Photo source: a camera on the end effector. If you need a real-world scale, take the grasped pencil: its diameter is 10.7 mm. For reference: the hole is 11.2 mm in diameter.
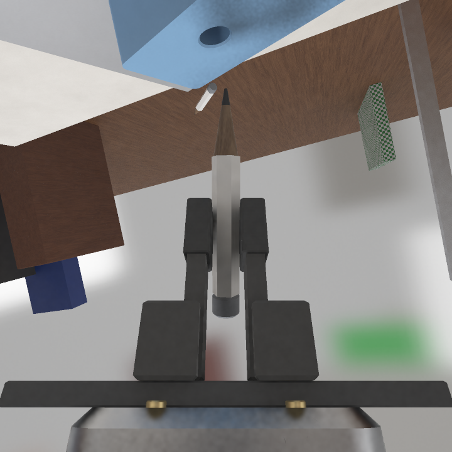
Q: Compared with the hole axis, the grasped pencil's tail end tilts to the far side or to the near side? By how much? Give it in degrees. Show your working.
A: If it were straight, the grasped pencil would be seen about 68° from end-on
It's seen about 73° from end-on
Its tail end leans 73 - 68 = 5° to the far side, so its leading end points to the near side
So: 5 deg to the far side
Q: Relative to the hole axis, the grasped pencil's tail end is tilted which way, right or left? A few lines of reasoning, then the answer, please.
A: Leading end at (225, 88)
50 mm back along its center line: (225, 225)
If it were straight, that would be at (253, 223)
The difference has a component of 28.2 px left
At about 2.67 px/mm, that's 28.2 / 2.67 = 10.6 mm
Its tail end leans asin(10.6 / 50) = 12° that way, so its leading end points right
So: Left
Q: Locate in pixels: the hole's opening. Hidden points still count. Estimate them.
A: (215, 37)
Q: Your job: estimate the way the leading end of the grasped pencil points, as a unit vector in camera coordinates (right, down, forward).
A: [0.00, -0.99, -0.12]
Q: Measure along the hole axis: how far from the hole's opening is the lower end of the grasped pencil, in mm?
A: 19.0 mm
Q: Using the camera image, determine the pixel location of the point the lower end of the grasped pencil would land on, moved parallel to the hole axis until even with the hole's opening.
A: (215, 36)
